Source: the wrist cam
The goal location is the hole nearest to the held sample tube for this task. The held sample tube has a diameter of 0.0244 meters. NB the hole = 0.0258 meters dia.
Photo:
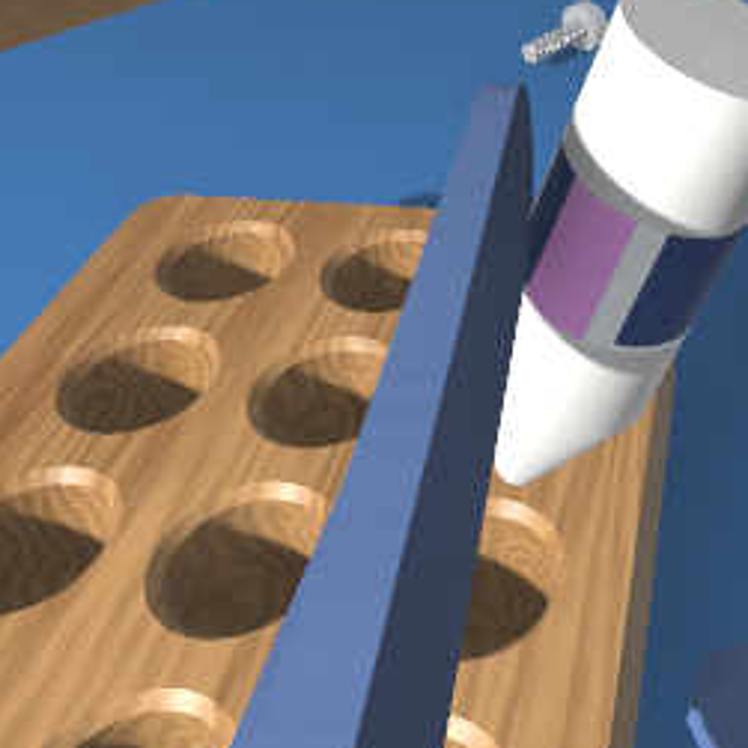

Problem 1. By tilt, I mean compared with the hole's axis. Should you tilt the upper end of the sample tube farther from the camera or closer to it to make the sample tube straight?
farther
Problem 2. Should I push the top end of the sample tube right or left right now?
Left
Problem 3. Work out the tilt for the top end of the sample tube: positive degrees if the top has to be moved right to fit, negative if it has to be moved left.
-21°
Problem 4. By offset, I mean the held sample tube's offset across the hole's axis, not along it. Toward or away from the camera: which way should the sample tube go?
Away from the camera
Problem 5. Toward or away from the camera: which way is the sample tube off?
Toward the camera
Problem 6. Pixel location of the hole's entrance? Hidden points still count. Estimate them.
(473, 573)
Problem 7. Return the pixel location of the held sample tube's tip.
(516, 467)
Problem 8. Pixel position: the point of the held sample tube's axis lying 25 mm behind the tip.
(574, 347)
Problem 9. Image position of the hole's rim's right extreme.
(554, 558)
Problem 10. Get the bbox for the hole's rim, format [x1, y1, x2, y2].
[390, 507, 554, 648]
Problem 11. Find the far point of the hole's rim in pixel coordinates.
(468, 508)
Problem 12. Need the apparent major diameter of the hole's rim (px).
169 px
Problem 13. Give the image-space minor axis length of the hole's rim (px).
136 px
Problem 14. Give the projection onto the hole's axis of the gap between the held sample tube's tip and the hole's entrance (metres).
0.027 m
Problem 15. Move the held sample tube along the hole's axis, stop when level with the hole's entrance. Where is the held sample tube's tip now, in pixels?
(527, 593)
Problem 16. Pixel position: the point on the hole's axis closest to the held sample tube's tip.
(458, 448)
